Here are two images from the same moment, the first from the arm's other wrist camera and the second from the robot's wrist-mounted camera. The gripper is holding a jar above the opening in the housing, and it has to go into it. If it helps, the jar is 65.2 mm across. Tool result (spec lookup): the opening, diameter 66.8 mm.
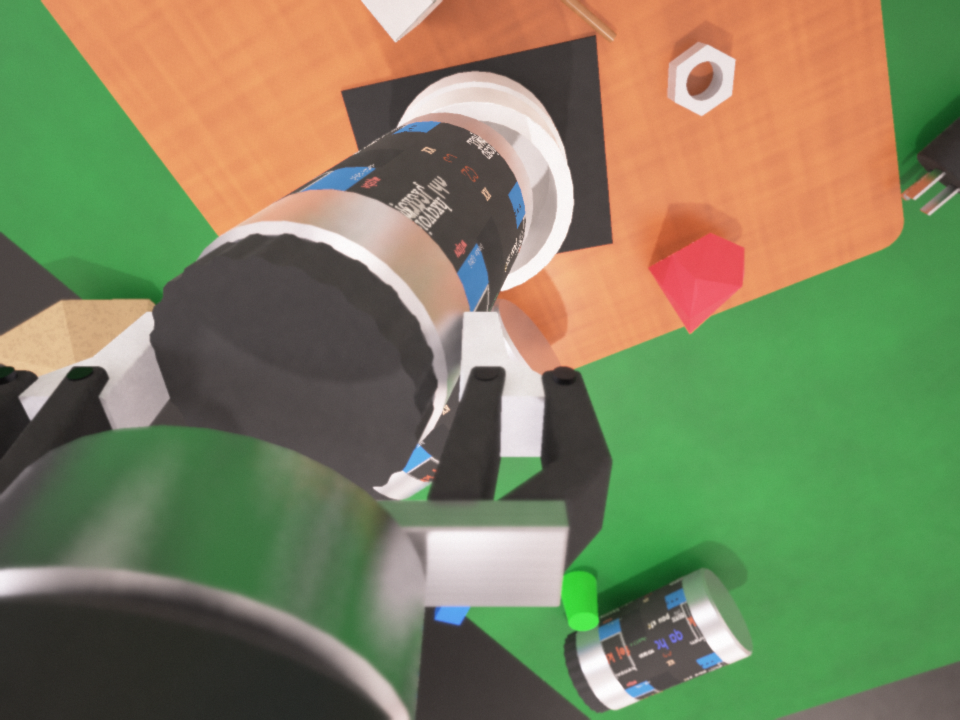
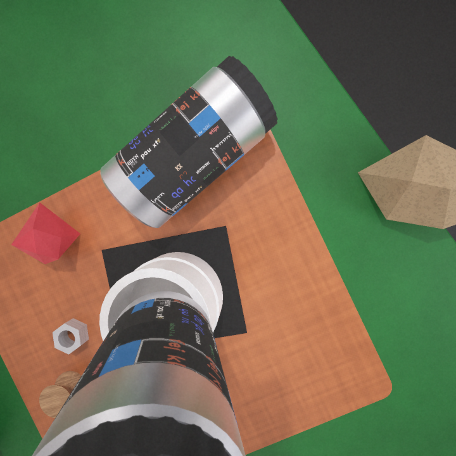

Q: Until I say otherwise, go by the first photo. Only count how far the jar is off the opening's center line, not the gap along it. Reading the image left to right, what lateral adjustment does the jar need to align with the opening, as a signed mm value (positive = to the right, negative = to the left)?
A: +9.9 mm
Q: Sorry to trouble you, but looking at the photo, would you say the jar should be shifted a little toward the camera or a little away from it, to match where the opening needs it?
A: away
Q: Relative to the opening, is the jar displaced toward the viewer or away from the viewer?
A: Toward the viewer
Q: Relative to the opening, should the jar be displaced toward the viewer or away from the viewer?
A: Away from the viewer
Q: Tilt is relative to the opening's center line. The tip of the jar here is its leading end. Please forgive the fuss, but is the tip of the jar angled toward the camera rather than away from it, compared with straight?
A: Yes
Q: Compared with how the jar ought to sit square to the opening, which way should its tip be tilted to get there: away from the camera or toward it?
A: Away from the camera
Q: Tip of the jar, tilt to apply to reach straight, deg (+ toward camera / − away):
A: -1.7°
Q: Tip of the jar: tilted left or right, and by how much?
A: Right by 13.7°
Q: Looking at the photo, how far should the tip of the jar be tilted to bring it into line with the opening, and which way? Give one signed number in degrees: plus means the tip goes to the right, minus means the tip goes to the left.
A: -13.7°
